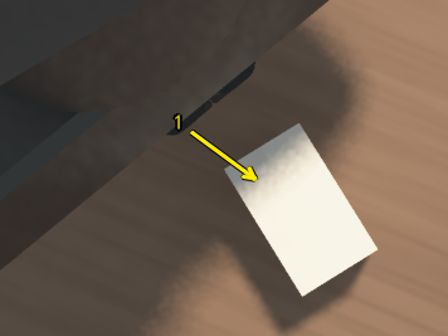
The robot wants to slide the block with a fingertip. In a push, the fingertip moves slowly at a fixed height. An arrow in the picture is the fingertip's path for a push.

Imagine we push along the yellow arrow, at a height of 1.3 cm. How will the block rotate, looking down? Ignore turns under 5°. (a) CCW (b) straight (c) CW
b
